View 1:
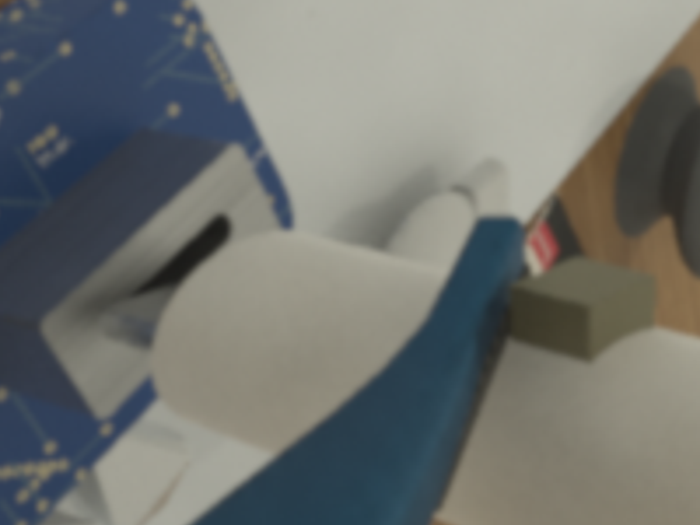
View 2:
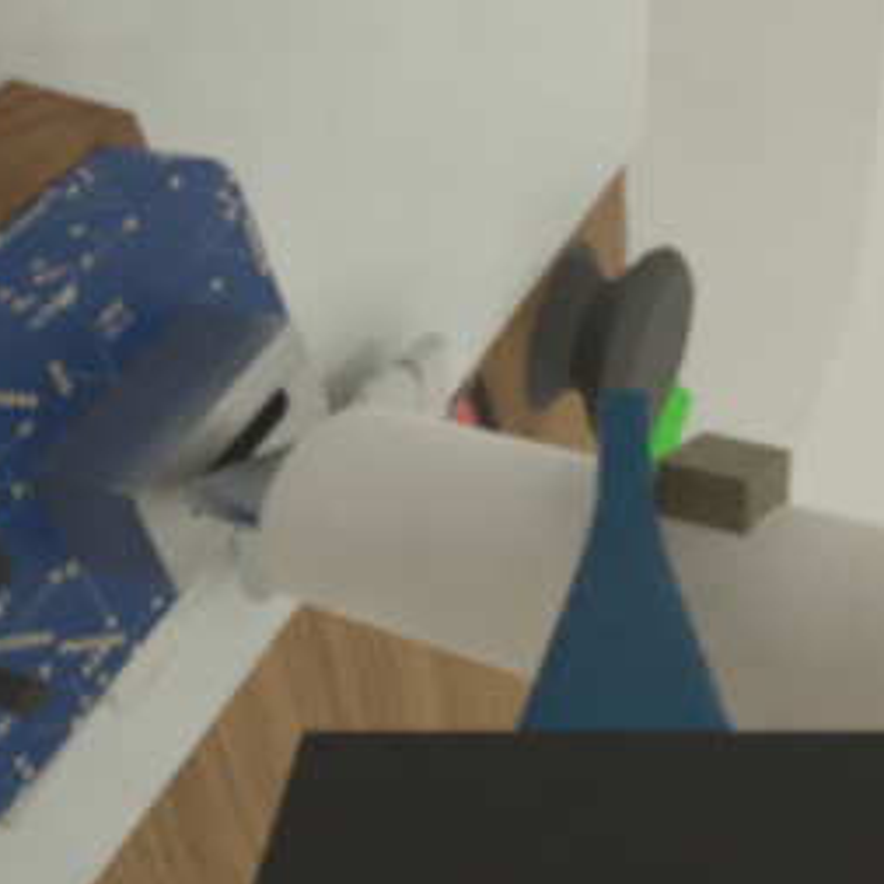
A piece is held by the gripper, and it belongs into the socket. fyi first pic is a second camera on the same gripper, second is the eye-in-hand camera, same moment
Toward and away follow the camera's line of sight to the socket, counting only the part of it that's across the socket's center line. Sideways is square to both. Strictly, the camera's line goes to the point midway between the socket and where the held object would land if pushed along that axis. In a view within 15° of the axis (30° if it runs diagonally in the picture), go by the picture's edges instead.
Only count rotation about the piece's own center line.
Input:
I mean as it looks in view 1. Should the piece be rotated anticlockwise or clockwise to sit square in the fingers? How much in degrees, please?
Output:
Anticlockwise, 8°
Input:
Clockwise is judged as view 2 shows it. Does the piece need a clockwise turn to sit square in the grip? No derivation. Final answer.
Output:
No
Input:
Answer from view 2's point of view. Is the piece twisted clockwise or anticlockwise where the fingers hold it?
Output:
Clockwise
